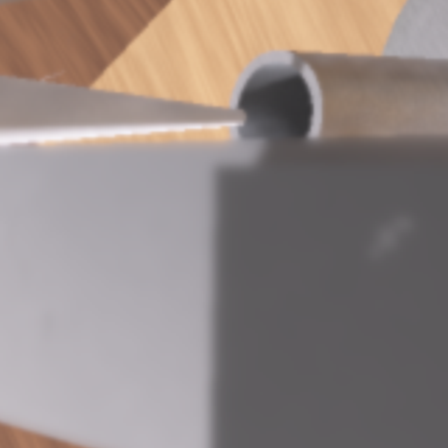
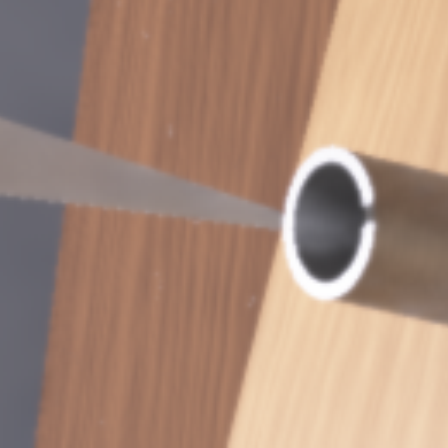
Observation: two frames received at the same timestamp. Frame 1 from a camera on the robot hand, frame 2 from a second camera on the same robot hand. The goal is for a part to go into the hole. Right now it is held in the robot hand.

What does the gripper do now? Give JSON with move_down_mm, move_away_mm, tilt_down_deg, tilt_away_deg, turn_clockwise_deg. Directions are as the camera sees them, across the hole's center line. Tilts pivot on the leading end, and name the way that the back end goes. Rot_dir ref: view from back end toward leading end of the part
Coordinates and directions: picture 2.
{"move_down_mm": -0.9, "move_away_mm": 0.2, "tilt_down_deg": 0, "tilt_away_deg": 0, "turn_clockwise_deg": 0}
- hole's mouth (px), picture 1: (273, 113)
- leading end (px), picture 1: (240, 117)
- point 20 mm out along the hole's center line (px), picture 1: (122, 108)
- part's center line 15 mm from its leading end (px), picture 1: (125, 113)
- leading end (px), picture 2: (279, 220)
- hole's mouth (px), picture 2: (327, 221)
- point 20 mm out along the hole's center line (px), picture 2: (139, 177)
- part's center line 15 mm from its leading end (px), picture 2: (136, 187)
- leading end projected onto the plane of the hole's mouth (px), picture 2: (327, 231)
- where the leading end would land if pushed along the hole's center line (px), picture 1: (278, 118)
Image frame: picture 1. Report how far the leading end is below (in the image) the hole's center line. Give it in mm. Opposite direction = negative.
0.5
